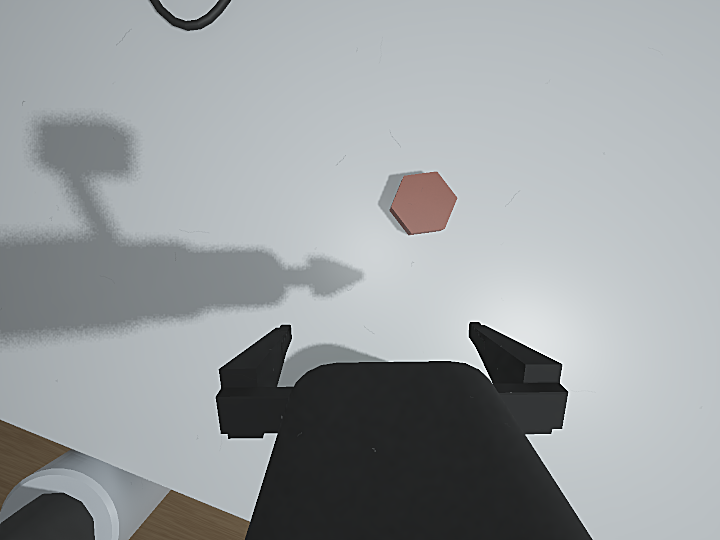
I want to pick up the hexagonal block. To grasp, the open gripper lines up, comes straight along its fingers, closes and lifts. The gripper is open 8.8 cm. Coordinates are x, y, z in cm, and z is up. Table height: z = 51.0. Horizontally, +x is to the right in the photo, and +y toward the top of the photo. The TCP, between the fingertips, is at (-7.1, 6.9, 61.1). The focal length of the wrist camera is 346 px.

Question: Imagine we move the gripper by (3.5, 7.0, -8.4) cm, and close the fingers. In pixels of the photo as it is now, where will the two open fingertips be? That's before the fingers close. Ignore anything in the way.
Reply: (361, 216) and (480, 215)

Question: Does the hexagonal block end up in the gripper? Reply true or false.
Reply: false

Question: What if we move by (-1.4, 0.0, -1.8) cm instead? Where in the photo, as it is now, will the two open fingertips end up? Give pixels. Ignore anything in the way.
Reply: (271, 325) and (431, 323)

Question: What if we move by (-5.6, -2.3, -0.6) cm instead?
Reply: (185, 375) and (356, 372)

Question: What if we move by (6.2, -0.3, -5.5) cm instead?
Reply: (402, 321) and (536, 319)

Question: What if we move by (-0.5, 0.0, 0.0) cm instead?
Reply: (281, 331) and (458, 329)

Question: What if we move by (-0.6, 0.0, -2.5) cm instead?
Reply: (290, 323) and (444, 321)

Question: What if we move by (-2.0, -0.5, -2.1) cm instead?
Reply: (262, 333) and (420, 331)

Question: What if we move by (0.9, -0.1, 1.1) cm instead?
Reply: (306, 338) and (495, 335)
